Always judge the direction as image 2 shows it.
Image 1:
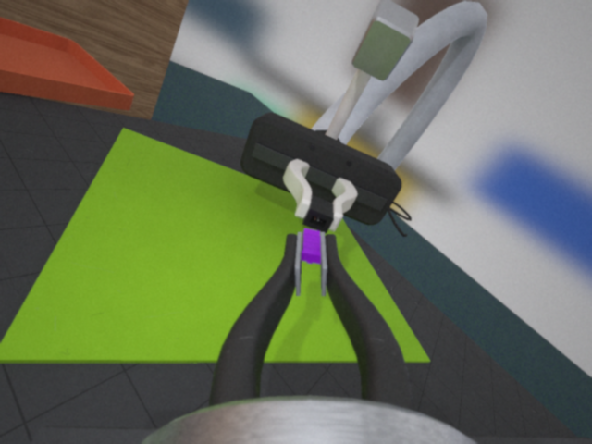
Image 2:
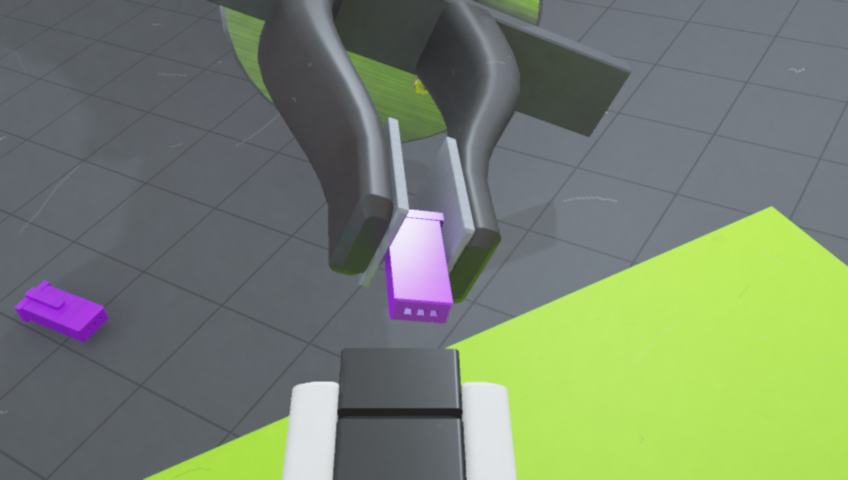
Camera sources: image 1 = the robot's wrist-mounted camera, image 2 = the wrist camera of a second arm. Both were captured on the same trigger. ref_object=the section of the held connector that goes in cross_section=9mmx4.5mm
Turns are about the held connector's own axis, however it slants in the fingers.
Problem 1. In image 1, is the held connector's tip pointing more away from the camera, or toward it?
Away
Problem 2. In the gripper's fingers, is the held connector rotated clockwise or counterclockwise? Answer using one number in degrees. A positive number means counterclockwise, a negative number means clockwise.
13
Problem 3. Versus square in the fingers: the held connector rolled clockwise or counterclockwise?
Counterclockwise
